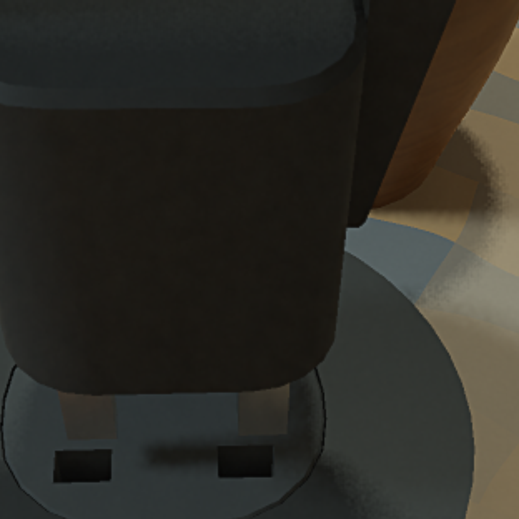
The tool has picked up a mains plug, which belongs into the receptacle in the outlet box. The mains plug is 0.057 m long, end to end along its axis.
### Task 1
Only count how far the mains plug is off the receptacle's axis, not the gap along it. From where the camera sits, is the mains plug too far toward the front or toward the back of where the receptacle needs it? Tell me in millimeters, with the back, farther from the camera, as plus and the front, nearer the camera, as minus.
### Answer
+1.0 mm

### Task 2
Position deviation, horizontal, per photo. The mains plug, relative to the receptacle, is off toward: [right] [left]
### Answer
Right
